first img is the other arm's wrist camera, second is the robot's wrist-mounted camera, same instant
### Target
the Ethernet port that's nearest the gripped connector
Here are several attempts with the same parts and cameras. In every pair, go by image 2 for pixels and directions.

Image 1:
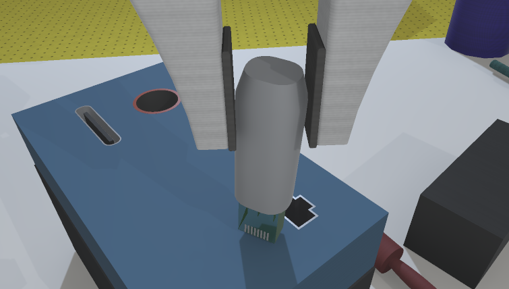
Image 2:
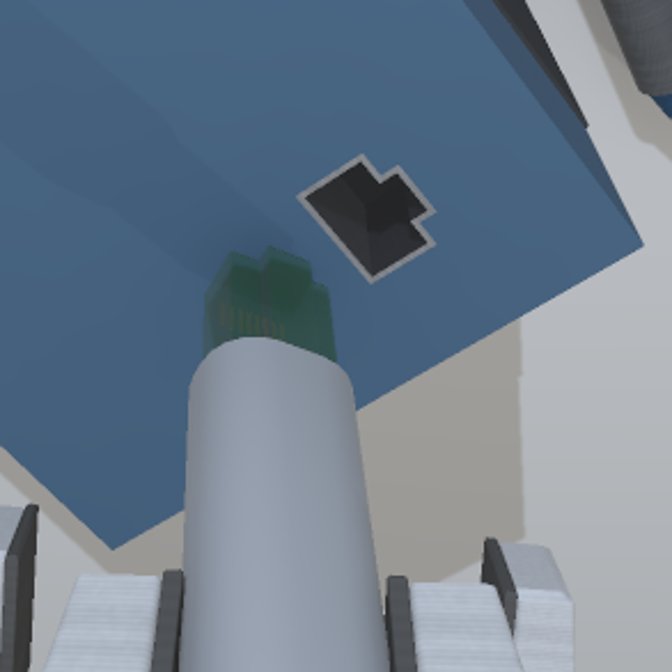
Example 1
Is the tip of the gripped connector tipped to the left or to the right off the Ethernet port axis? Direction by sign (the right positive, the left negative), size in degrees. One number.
-3
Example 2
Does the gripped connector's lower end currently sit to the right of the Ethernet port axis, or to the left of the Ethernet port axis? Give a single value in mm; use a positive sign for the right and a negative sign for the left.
-10.9
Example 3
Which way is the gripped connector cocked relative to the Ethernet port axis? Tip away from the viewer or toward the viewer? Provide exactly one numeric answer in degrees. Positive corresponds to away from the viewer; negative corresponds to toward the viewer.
-4
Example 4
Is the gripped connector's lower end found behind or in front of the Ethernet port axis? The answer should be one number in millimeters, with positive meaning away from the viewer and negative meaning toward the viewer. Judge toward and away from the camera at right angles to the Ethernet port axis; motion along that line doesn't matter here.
7.6
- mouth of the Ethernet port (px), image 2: x=366, y=220
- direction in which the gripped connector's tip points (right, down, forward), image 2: [-0.02, -0.47, 0.88]

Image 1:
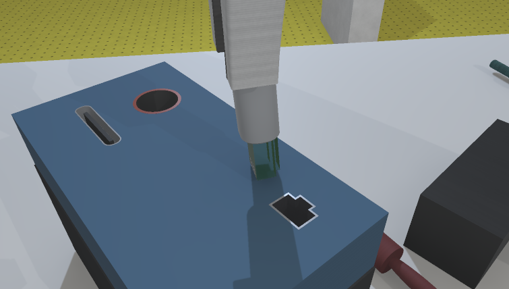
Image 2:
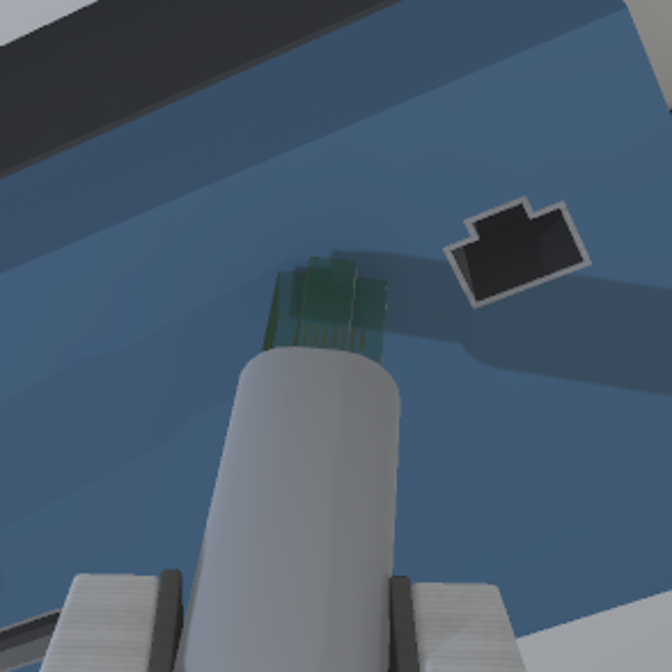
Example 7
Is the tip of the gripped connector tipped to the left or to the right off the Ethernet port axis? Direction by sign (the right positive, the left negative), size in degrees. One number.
7
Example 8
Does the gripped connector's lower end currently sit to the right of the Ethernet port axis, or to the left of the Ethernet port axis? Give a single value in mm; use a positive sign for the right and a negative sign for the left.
-20.2
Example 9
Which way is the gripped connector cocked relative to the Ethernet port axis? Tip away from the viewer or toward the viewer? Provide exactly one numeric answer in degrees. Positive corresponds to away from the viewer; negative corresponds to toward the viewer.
-2
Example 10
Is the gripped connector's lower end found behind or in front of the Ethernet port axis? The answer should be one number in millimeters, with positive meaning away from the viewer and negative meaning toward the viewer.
1.0
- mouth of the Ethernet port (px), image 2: x=517, y=255
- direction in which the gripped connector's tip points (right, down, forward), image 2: [0.14, -0.44, 0.89]

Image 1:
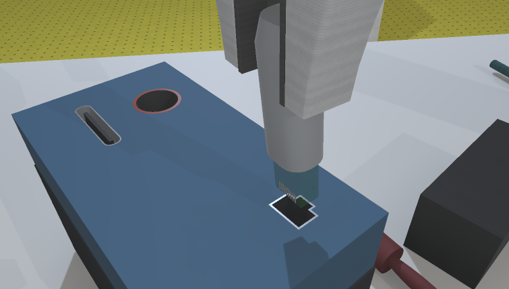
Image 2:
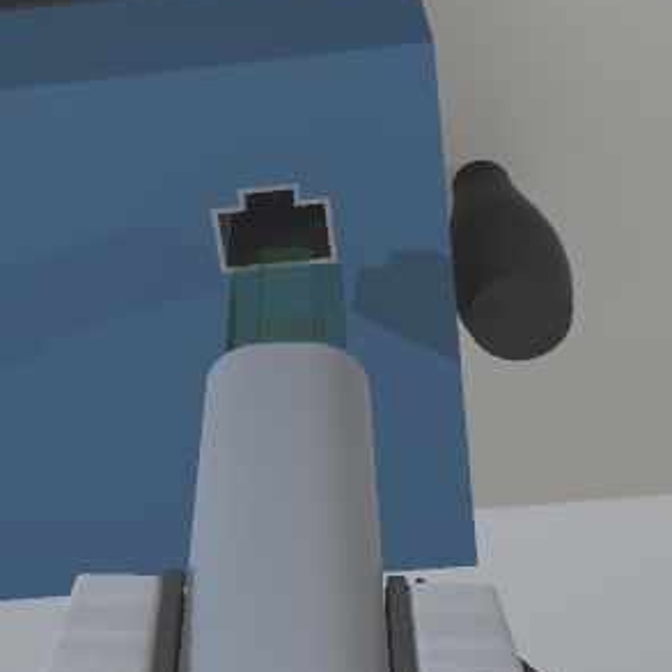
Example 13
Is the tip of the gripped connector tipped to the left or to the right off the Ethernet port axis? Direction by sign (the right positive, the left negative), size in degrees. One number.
0
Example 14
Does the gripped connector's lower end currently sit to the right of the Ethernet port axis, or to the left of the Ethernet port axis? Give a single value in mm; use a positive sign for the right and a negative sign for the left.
1.7
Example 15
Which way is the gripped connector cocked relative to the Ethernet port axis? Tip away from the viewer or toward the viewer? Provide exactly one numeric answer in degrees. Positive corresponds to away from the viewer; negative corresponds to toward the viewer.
-6
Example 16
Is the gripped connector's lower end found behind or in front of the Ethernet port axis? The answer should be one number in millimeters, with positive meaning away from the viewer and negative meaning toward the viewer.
0.5
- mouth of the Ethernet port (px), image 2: x=274, y=235
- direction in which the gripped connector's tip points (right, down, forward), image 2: [0.03, -0.47, 0.88]
